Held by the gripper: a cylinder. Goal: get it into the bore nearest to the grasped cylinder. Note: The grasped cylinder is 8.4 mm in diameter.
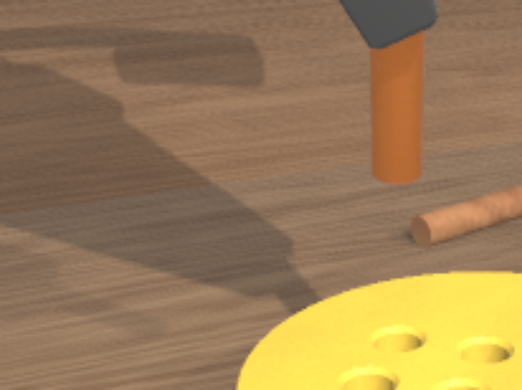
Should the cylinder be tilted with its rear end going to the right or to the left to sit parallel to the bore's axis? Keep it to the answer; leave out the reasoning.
Left

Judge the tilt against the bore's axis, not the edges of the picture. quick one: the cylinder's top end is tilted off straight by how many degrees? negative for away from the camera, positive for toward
+10.6°

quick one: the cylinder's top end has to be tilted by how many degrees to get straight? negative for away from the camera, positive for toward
-10.6°
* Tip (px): [396, 171]
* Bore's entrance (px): [398, 338]
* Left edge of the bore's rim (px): [374, 339]
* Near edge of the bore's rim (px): [398, 350]
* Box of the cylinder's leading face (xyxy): [371, 158, 421, 184]
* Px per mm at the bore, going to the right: 5.5
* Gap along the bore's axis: 32.0 mm
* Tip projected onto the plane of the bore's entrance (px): [403, 341]
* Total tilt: 10.8°
